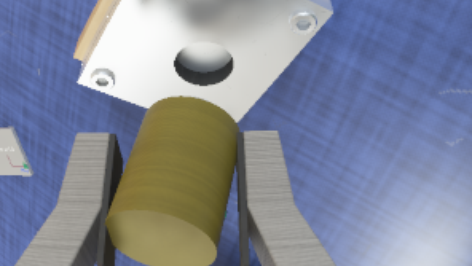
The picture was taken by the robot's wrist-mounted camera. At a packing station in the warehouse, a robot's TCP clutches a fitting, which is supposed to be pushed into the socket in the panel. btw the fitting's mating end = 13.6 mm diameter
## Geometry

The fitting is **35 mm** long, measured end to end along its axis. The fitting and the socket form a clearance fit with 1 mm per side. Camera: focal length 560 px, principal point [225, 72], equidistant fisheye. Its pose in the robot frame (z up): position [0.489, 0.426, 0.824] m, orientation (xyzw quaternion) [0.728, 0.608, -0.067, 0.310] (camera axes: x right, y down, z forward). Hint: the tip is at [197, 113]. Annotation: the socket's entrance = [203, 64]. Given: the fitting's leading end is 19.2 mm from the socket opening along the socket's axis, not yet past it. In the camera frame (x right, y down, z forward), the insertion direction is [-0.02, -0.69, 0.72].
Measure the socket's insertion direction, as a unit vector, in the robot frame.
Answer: [-0.44, -0.36, -0.82]
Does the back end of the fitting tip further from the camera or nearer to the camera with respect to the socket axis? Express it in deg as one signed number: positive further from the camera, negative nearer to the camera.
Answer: -1
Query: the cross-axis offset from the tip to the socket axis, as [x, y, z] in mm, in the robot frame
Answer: [2.6, 0.1, -1.4]
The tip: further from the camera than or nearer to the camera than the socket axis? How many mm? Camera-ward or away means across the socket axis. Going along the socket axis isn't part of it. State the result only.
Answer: 2.5 mm nearer
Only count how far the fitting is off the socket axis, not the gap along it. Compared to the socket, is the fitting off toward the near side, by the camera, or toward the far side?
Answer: Toward the near side, 2.5 mm.
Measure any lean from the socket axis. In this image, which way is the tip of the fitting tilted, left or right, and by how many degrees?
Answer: Right, 11 degrees
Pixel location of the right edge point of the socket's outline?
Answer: [233, 65]
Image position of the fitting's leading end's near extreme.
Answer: [197, 96]
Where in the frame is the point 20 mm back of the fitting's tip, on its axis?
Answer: [177, 181]
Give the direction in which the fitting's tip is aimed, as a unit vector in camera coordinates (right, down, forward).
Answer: [0.17, -0.66, 0.73]
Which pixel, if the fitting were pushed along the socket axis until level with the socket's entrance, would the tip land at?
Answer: [198, 57]
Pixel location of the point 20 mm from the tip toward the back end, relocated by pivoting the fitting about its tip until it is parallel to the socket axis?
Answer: [196, 184]
